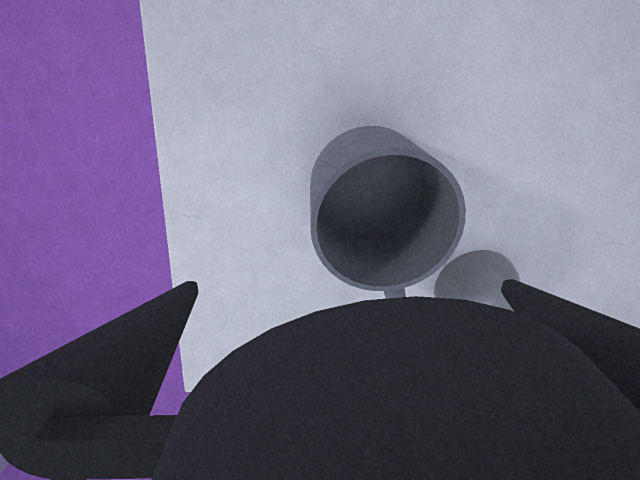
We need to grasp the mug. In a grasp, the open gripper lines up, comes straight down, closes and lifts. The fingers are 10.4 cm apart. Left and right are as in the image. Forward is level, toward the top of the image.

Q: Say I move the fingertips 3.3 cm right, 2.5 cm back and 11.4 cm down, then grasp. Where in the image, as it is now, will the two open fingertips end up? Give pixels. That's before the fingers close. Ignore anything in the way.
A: (303, 222) and (459, 221)

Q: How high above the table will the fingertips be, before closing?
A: 4.3 cm

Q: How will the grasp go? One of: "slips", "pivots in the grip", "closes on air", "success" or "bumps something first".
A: success
